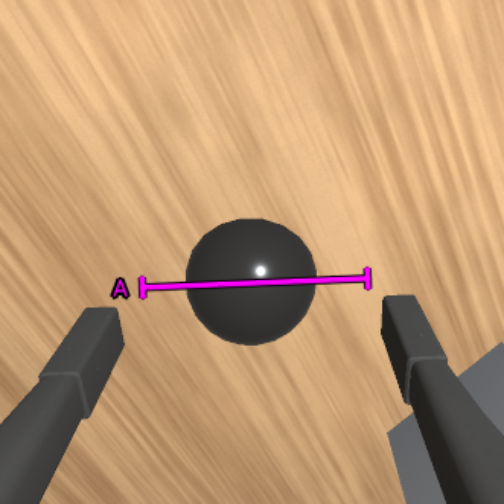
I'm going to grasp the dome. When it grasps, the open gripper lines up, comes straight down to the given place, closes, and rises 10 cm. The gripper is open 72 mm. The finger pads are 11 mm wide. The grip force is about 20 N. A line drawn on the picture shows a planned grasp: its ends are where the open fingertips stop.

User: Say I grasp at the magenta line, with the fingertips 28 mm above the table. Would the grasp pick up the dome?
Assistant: No
